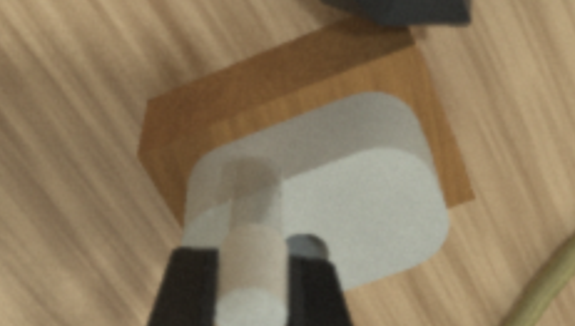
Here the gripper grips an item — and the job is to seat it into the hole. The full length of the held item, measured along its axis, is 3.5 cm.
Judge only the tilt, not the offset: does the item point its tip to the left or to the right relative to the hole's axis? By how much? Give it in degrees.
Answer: 2° right
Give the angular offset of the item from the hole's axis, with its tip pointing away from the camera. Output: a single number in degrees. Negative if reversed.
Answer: 0
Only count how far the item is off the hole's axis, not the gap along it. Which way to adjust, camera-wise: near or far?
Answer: Far.
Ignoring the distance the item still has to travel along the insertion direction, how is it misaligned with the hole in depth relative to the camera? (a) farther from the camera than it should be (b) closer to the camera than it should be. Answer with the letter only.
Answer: b
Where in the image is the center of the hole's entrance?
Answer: (303,254)
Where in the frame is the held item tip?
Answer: (258,175)
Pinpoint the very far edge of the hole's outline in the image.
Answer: (303,275)
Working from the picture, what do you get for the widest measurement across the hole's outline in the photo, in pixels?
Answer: 53
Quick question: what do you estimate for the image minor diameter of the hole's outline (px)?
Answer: 42
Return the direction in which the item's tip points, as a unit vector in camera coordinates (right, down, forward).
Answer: [0.08, -0.62, 0.78]
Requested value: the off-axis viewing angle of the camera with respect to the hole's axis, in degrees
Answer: 37
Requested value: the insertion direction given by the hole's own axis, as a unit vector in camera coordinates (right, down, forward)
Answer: [0.05, -0.63, 0.78]
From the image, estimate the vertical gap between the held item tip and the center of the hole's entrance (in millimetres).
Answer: 0.3
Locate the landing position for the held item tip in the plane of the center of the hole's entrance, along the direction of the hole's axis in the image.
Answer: (258,174)
